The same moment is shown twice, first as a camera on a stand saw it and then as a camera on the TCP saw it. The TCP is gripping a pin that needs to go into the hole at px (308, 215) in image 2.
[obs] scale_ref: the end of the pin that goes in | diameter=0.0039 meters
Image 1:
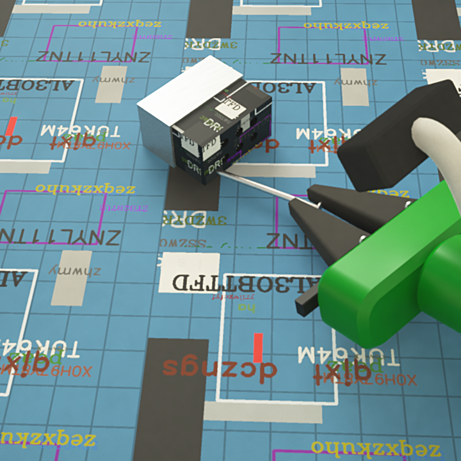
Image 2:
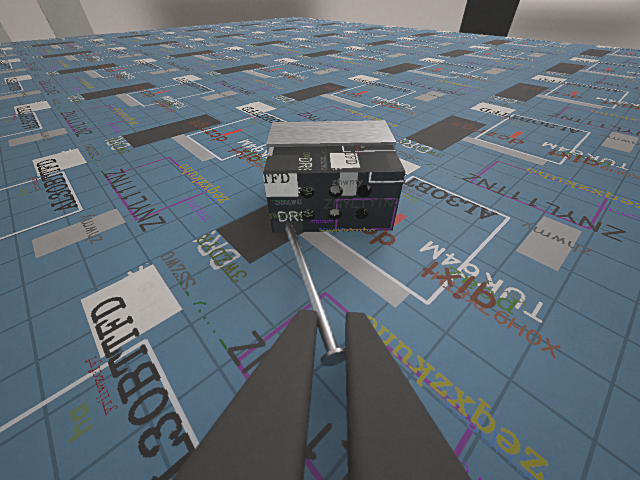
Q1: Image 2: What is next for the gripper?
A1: Swing the pin's tail end 16° to the left, pivoting on its tip. Move the pin 9.7 mm to the right and 3.6 mm toward the viewer. Then guide it straight in.
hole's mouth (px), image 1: x=225, y=157
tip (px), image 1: x=213, y=170
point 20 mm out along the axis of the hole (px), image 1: x=250, y=174
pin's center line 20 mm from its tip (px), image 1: x=244, y=181
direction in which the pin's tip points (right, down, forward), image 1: [-0.88, -0.35, 0.32]
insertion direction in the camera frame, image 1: [-0.72, -0.52, 0.46]
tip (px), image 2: x=286, y=220
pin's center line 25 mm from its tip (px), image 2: x=299, y=257
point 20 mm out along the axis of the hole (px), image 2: x=307, y=245
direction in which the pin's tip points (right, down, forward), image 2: [-0.29, -0.65, 0.70]
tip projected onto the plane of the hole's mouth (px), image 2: x=286, y=219
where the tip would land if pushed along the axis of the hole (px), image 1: x=213, y=169
